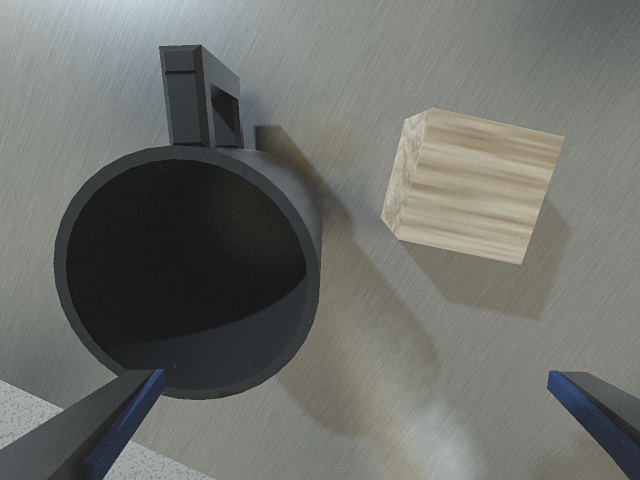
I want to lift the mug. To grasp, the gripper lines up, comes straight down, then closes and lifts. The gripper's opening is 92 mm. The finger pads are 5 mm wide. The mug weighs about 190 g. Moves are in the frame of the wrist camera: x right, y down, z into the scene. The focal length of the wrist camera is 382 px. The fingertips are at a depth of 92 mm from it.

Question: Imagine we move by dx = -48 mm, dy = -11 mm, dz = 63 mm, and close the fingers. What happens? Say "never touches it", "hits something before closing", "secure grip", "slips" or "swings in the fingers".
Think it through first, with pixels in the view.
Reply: Open fingertips: (110, 293) and (335, 293)
Their height above the table: 38 mm
Way in: clear.
The fingers overlap it by 44 mm from their tips.
Width at the pads: 64 mm
Once gripped, the pads press on it about 30° from head-on.
Weight: about 190 g
Center of mass: (227, 229), 27 mm horizontally from the middle of where it's gripped
The pads can hold that.
Answer: secure grip

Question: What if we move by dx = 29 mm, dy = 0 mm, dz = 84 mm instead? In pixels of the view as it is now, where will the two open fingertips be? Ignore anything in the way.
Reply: (301, 312) and (500, 312)

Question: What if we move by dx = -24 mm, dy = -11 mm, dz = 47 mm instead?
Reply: (151, 302) and (403, 302)

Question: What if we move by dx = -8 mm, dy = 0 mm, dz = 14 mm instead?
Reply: (158, 359) and (489, 360)

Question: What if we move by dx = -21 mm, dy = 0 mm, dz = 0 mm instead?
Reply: (81, 377) and (460, 378)

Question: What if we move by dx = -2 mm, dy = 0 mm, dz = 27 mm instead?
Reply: (194, 346) and (489, 347)
